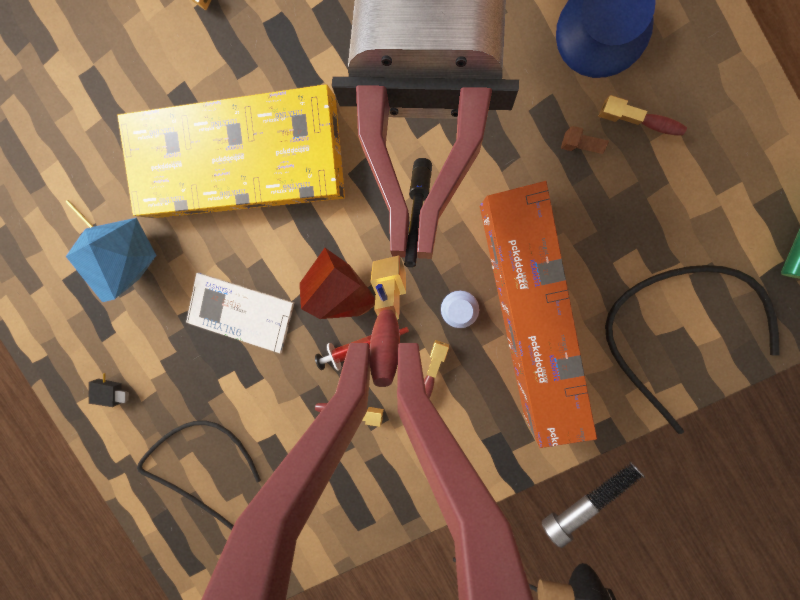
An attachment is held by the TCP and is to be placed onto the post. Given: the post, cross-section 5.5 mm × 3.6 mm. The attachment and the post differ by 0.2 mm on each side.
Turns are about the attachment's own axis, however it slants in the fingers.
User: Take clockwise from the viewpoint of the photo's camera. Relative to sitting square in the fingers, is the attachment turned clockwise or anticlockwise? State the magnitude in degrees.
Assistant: 15° anticlockwise
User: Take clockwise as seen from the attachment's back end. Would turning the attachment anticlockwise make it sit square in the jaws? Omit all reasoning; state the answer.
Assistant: No
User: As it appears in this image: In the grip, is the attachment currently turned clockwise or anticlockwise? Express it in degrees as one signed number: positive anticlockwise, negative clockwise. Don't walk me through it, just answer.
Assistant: 15
